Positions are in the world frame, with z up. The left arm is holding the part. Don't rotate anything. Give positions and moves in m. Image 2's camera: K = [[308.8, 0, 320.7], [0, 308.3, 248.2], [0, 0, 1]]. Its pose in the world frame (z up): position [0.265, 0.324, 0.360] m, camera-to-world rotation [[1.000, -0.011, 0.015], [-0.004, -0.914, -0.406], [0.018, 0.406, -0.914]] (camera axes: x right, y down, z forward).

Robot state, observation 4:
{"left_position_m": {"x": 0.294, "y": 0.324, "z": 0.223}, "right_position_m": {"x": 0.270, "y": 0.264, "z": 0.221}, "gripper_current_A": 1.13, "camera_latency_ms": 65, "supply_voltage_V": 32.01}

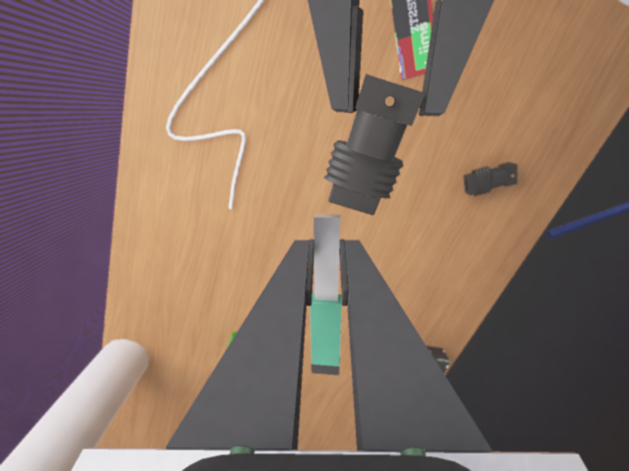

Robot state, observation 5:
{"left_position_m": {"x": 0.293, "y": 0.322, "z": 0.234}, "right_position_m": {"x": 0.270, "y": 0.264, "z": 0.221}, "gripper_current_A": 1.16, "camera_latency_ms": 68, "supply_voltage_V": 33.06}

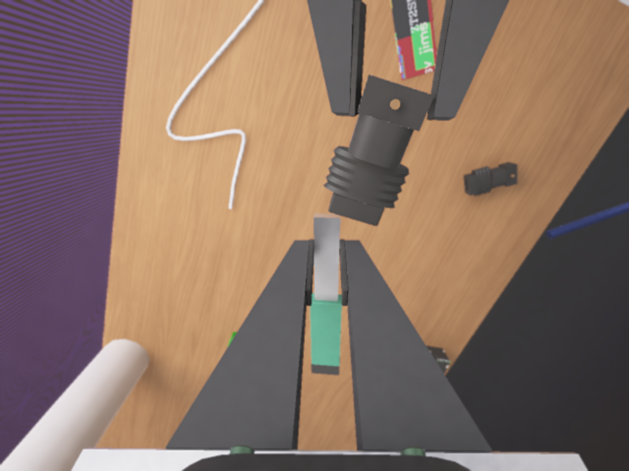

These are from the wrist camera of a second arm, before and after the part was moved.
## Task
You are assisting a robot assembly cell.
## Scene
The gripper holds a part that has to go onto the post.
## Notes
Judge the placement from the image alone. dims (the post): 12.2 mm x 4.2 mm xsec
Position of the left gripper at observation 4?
{"x": 0.294, "y": 0.324, "z": 0.223}
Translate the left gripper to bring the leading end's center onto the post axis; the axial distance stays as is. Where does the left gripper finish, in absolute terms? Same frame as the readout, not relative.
{"x": 0.282, "y": 0.323, "z": 0.229}
